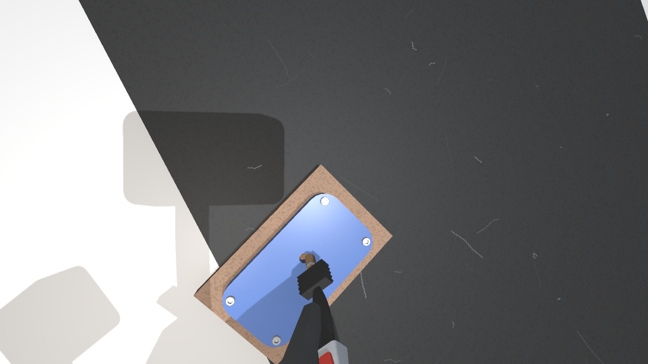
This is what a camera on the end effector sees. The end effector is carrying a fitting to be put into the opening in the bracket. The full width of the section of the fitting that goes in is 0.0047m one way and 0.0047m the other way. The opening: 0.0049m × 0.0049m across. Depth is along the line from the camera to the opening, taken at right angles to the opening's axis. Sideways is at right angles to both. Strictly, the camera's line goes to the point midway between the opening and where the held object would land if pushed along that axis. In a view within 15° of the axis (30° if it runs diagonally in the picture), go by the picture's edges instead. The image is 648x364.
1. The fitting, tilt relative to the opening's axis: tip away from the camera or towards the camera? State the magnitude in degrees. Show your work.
Tip at (309, 257)
50 mm back along its center line: (331, 355)
If it were straight, that would be at (329, 298)
The difference has a component of 59.6 px away from the camera
At about 2.84 px/mm, that's 59.6 / 2.84 = 21.0 mm
Its rear end leans asin(21.0 / 50) = 25° that way, so its tip points towards the camera
Answer: towards, 25°
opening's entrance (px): (304, 258)
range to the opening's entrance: 15.3 cm
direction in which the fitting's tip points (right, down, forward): [-0.19, -0.46, 0.87]
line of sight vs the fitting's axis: 43°
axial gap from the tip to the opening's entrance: 3.6 mm
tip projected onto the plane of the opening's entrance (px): (308, 255)
